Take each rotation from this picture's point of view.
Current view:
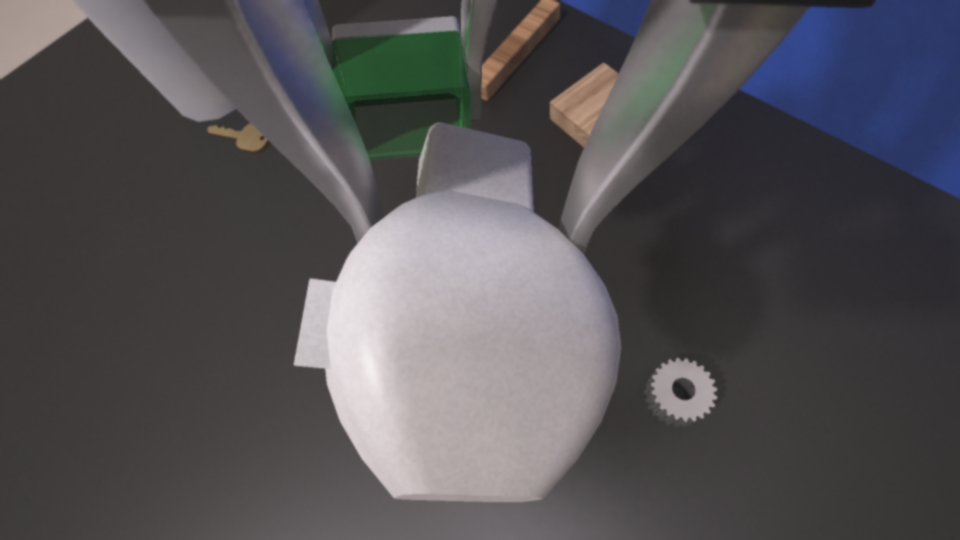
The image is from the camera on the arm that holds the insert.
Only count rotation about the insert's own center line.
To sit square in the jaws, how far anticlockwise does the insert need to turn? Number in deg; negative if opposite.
17
